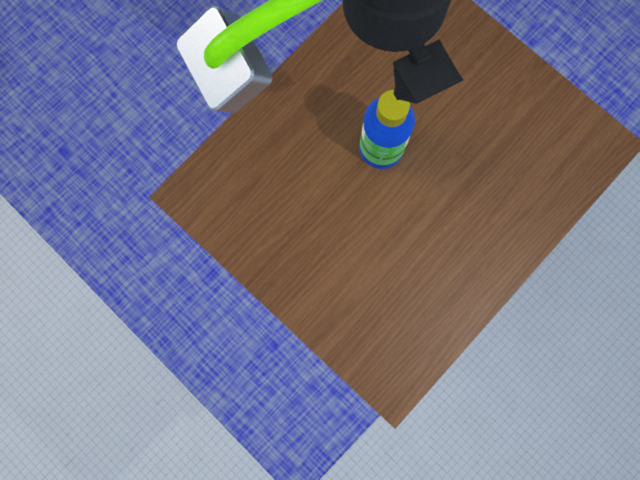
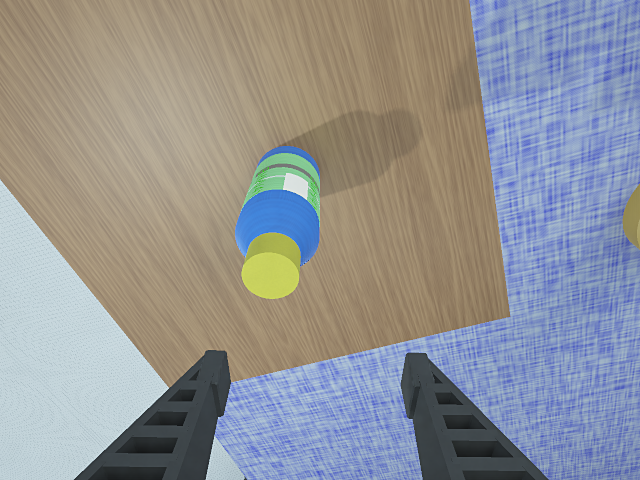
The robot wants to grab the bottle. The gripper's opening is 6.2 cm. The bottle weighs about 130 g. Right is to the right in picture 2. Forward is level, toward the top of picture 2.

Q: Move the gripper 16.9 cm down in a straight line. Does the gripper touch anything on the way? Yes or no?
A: Yes
